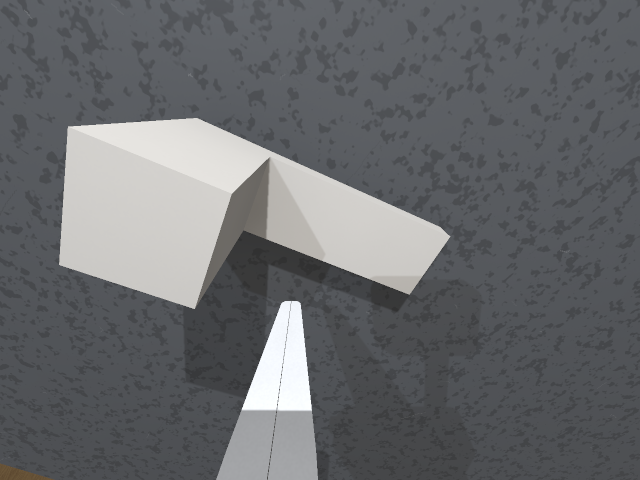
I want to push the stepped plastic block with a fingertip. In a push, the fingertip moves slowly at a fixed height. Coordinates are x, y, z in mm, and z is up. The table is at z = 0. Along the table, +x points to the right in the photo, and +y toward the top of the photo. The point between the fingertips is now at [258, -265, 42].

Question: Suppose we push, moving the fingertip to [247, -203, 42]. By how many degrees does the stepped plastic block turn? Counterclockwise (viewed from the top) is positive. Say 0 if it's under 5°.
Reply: 9

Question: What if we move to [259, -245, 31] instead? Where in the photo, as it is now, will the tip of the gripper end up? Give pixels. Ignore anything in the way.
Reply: [295, 250]

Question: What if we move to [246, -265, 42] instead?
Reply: [262, 304]
